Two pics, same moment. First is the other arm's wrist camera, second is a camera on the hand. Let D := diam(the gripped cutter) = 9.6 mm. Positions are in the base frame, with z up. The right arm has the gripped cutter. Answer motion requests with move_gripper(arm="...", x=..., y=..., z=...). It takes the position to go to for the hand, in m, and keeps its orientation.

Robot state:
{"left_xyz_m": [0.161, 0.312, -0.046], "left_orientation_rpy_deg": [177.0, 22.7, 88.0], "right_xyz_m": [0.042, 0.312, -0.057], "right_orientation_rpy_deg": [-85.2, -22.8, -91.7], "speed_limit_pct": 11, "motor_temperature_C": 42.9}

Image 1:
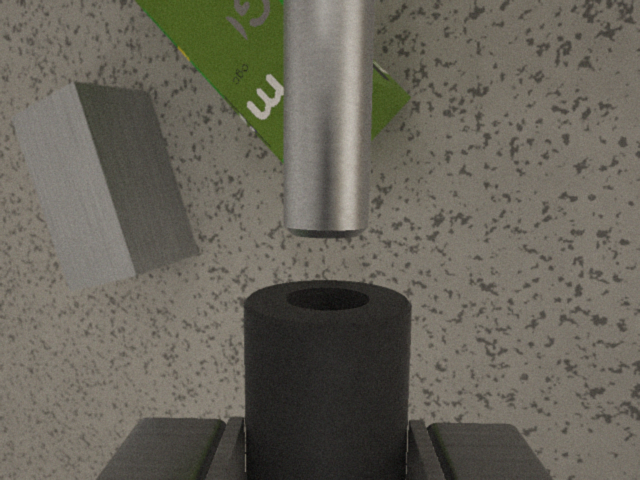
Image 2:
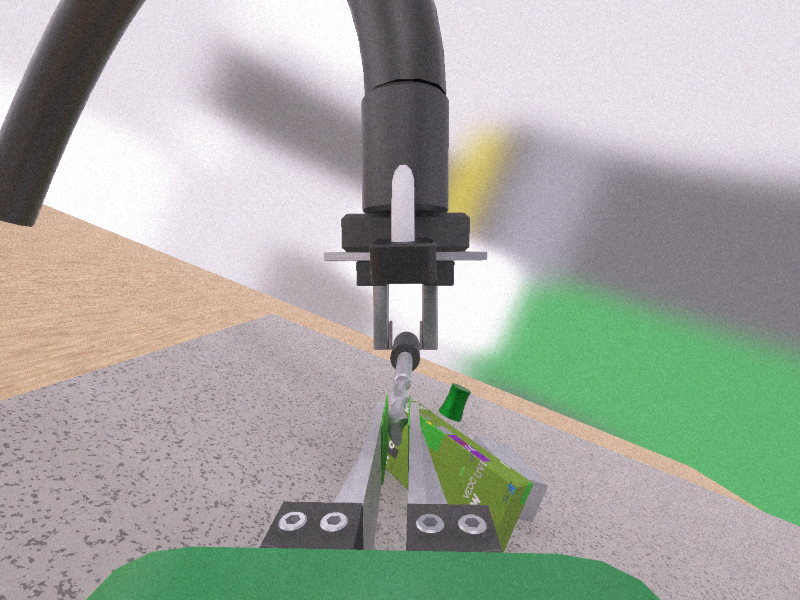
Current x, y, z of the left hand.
[0.161, 0.312, -0.046]

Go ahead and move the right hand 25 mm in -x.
move_gripper(arm="right", x=0.017, y=0.312, z=-0.057)
